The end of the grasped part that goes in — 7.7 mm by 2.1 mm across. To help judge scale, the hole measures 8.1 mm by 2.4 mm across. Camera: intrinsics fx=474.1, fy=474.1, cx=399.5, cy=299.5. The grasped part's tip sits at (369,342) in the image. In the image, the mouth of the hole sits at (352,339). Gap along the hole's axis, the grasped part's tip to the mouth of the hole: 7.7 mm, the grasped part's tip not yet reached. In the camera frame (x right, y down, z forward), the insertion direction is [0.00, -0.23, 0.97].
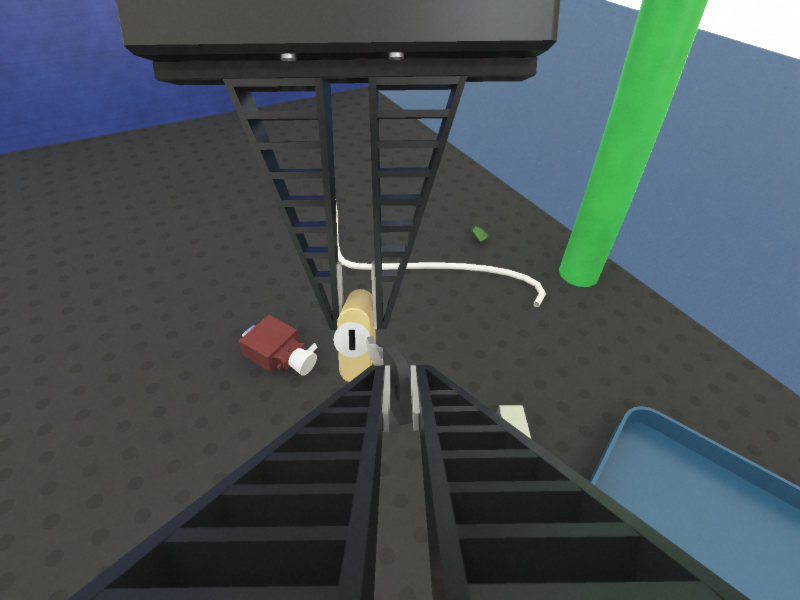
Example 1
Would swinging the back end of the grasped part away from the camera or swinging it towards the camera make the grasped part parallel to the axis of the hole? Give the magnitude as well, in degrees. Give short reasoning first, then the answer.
Tip at (369,342)
30 mm back along its center line: (389,372)
If it were straight, that would be at (362,374)
The difference has a component of 6.9 px towards the camera
At about 3.18 px/mm, that's 6.9 / 3.18 = 2.2 mm
Its back end leans asin(2.2 / 30) = 4° that way, so its tip points away from the camera
So: away, 4°

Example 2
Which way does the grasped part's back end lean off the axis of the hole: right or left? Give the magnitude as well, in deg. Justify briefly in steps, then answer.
Tip at (369,342)
30 mm back along its center line: (389,372)
If it were straight, that would be at (362,374)
The difference has a component of 25.0 px right
At about 3.38 px/mm, that's 25.0 / 3.38 = 7.4 mm
Its back end leans asin(7.4 / 30) = 14° that way, so its tip points left
So: right, 14°

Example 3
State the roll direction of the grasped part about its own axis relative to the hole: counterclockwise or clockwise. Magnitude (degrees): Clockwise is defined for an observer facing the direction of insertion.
counterclockwise, 3°

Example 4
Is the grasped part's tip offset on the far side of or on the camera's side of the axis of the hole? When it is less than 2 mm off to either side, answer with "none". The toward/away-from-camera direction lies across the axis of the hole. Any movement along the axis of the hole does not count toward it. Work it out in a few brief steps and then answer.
Tip at (369,342), hole at (352,339)
Gap along the axis ≈ 7.7 mm
Pushed straight in, it lands at (370,336)
Its miss has a component of 8.0 px towards the camera
Scale that way ≈ 2.56 px/mm
Offset = 8.0 / 2.56 = 3.1 mm
So: camera's side

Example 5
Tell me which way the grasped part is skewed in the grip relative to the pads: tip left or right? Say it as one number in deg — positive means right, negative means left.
-15

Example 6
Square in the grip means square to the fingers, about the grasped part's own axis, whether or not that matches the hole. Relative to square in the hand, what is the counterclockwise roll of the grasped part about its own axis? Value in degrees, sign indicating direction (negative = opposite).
3
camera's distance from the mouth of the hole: 17.8 cm
